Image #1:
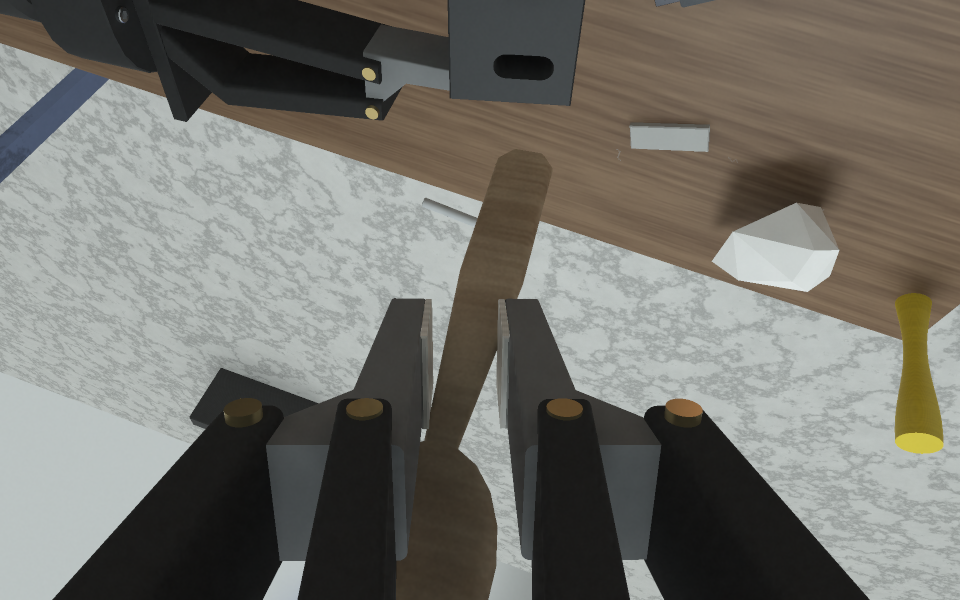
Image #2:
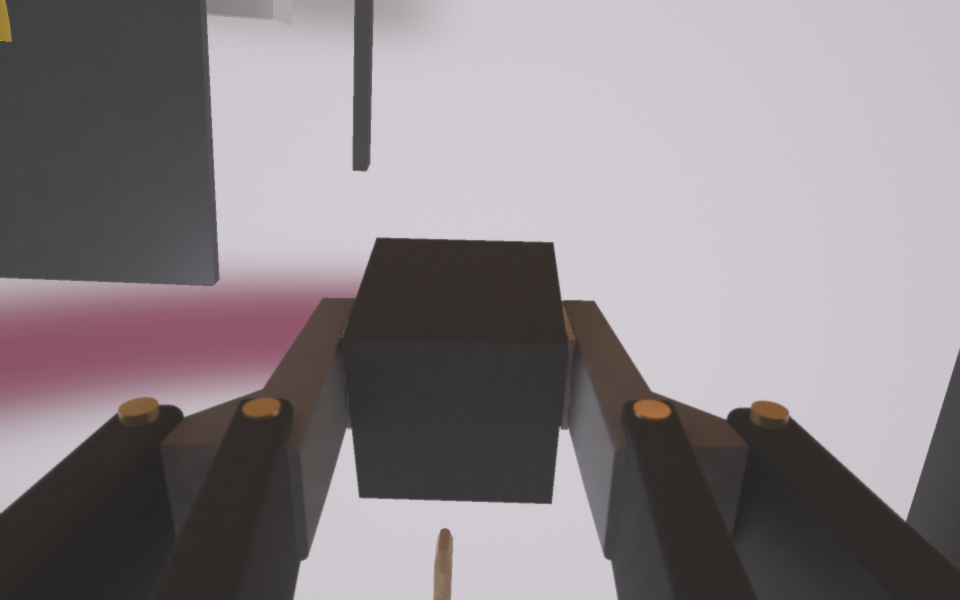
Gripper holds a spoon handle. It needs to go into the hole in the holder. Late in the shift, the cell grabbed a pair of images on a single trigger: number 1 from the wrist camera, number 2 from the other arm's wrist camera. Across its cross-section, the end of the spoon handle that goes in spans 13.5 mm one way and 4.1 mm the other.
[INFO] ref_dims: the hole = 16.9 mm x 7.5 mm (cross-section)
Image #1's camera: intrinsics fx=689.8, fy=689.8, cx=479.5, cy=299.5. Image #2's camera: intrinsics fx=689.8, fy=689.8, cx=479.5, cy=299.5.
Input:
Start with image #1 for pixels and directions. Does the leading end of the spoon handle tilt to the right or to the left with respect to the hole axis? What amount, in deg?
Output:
Right, 9°
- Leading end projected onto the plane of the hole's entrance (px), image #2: [442, 416]
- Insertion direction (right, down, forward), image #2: [0.02, -0.85, -0.53]
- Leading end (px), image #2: [444, 539]

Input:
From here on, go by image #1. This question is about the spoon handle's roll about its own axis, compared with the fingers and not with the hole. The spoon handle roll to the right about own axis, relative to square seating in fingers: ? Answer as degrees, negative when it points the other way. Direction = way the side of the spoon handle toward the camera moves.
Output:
0

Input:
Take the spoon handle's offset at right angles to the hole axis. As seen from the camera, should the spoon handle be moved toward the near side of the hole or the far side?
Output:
far
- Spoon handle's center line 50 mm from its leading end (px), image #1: [478, 319]
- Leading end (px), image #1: [527, 155]
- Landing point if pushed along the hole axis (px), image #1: [533, 63]
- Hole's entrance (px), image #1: [523, 67]

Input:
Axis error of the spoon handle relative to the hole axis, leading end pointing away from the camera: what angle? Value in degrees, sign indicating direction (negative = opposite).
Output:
-1

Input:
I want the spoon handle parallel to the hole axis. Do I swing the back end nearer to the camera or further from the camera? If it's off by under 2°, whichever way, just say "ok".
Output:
ok
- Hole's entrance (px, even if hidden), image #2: [433, 424]
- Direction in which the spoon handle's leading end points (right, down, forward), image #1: [0.24, -0.77, 0.59]
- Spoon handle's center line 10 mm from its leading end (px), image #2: [443, 571]

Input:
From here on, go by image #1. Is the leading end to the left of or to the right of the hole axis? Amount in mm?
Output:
Right, 2.5 mm

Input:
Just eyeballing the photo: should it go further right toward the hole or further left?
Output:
It should go further left.
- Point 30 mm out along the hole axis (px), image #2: [436, 522]

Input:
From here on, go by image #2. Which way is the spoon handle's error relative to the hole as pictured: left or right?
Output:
Right

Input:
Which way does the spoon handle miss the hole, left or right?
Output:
right

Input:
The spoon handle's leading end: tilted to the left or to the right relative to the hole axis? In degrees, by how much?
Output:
Right, 2°

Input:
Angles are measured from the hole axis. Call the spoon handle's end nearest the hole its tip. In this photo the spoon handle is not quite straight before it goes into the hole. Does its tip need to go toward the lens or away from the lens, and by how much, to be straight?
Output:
Toward the lens, 9°

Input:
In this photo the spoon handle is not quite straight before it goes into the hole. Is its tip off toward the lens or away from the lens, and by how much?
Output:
Away from the lens, 9°
